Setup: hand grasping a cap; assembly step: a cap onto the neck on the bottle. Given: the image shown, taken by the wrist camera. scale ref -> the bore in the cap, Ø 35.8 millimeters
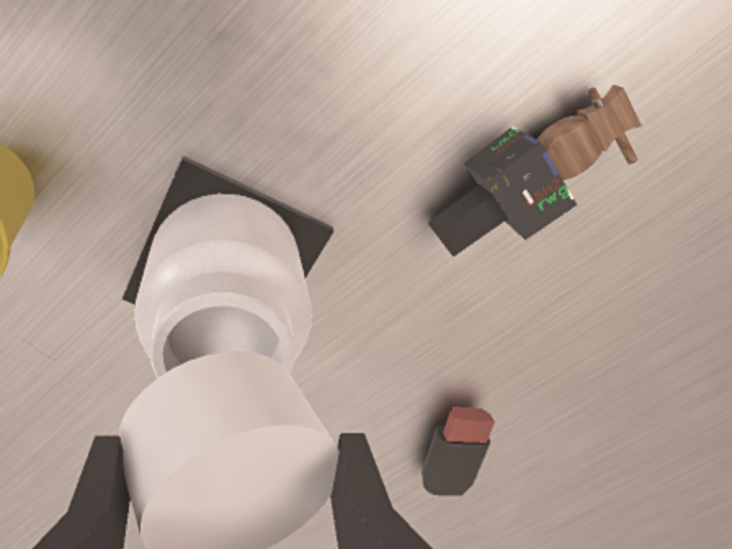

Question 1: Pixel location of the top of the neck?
x=222, y=358
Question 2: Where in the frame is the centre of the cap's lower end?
x=210, y=424
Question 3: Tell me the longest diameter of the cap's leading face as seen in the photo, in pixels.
190
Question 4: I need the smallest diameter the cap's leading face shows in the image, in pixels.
121
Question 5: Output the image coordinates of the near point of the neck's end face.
x=225, y=296
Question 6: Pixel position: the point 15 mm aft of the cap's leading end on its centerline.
x=235, y=480
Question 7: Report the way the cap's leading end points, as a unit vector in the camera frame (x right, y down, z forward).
[-0.35, -0.60, 0.72]
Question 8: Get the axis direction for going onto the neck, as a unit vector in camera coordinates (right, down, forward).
[-0.01, -0.54, 0.84]
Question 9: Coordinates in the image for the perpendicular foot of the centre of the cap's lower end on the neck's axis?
x=221, y=417
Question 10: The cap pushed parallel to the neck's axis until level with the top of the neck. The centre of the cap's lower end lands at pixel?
x=213, y=364
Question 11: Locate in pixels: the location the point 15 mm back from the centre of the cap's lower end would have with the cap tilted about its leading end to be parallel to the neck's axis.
x=208, y=478
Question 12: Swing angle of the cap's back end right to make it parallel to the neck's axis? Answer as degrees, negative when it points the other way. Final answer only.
-20
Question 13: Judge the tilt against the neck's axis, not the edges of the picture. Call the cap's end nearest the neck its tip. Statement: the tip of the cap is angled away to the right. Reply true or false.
false
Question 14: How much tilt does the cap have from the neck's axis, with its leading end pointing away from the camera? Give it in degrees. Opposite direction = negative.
-6
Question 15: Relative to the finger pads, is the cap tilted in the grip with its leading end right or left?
left
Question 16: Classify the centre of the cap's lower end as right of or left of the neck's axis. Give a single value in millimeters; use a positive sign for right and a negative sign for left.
-2.2
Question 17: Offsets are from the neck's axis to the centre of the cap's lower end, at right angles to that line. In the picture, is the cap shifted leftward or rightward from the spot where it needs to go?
It's shifted leftward.
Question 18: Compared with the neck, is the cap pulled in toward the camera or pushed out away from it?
Pushed out
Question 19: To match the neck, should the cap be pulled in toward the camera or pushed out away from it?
Pulled in
